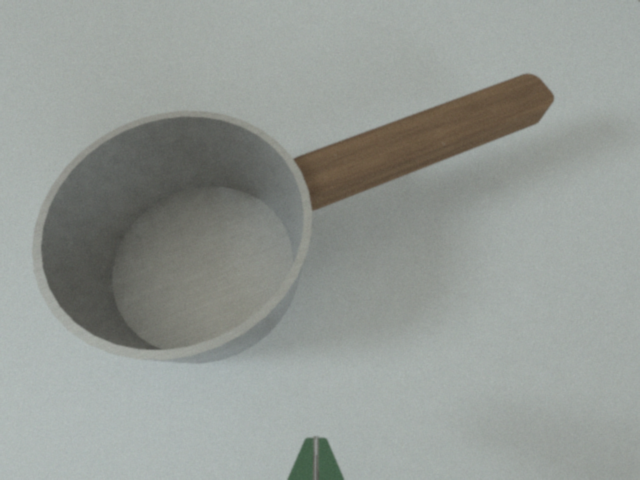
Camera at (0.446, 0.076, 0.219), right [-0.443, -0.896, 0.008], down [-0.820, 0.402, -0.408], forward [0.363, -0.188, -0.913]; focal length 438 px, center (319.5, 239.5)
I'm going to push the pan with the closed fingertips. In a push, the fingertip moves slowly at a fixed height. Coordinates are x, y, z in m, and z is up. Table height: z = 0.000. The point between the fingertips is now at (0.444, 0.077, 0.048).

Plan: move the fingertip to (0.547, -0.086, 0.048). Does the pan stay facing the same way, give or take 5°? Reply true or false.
false

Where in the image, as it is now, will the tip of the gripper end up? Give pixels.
(515, 86)

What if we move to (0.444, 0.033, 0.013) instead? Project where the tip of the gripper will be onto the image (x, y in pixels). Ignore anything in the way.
(406, 393)

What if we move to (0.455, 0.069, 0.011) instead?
(321, 409)
